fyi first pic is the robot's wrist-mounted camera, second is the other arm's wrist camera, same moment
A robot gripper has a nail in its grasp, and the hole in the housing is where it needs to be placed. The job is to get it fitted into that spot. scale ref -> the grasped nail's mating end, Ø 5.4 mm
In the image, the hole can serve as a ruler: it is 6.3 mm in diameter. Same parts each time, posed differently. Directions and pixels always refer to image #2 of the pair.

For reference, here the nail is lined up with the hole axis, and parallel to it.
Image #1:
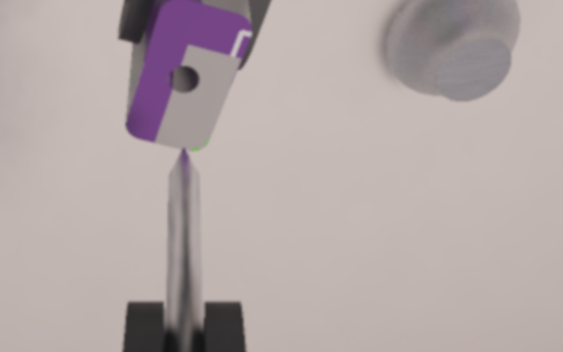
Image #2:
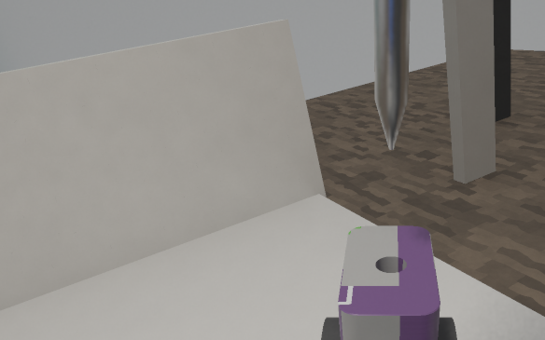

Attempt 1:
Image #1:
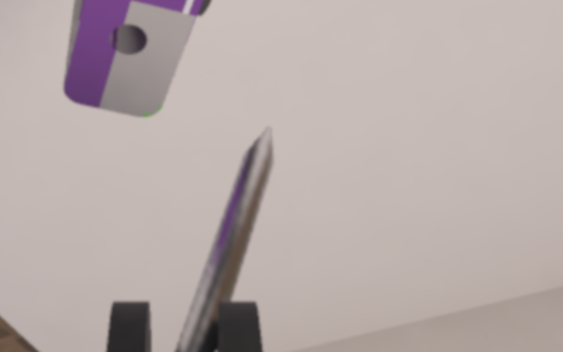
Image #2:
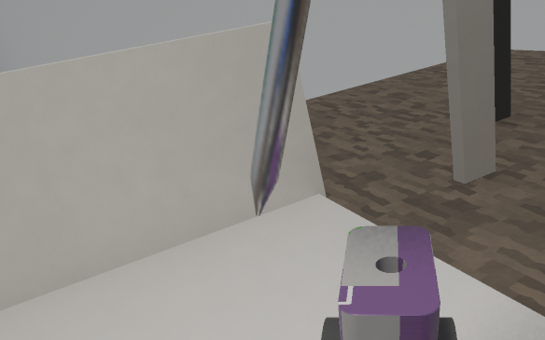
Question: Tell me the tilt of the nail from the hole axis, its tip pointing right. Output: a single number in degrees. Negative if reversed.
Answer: -16
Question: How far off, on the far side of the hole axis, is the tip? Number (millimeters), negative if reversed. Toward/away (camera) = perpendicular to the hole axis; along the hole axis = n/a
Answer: 8
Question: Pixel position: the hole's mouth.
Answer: (391, 264)
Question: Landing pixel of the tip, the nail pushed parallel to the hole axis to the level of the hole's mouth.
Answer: (264, 253)

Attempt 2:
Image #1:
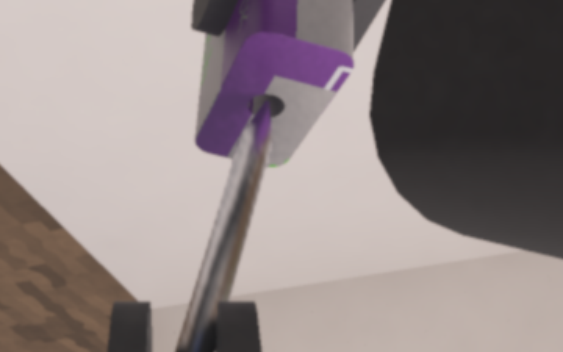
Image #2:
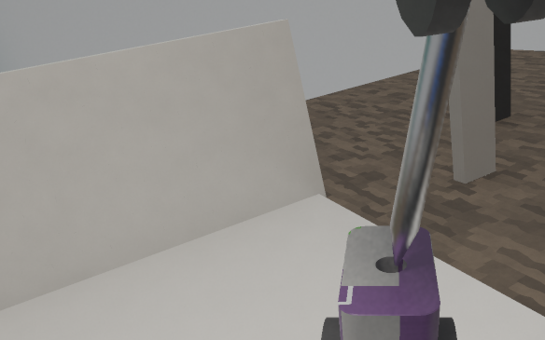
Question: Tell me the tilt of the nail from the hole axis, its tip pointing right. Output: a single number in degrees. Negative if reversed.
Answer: -10
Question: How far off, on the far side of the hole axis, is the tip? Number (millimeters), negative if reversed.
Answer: -3
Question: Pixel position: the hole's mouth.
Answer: (391, 264)
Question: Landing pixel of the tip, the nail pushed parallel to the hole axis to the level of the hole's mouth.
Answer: (396, 273)
